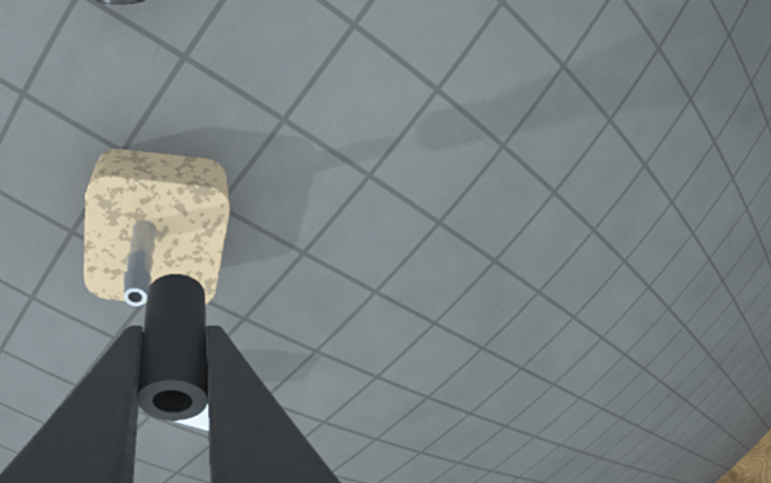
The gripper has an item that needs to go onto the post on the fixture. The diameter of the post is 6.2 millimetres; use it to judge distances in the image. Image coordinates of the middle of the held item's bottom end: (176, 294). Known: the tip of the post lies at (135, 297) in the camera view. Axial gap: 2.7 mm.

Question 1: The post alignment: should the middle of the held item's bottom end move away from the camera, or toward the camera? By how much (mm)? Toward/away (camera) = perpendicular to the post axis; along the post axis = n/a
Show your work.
Leading end at (176, 294), post at (135, 297)
Gap along the axis ≈ 2.7 mm
Pushed straight on, it lands at (176, 286)
Its miss has a component of 14.9 px toward the camera
Scale that way ≈ 3.67 px/mm
Offset = 14.9 / 3.67 = 4.1 mm
So: Away, 4.1 mm
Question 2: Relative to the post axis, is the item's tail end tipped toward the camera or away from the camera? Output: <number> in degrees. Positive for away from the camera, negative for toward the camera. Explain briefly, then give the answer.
Leading end at (176, 294)
20 mm back along its center line: (173, 370)
If it were straight, that would be at (173, 366)
The difference has a component of 3.8 px away from the camera
At about 3.81 px/mm, that's 3.8 / 3.81 = 1.0 mm
Its tail end leans asin(1.0 / 20) = 3° that way, so its leading end points toward the camera
So: +3
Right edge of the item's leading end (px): (205, 296)
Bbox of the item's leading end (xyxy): [147, 272, 205, 314]
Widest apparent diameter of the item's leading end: 58 px
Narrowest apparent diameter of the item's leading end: 42 px
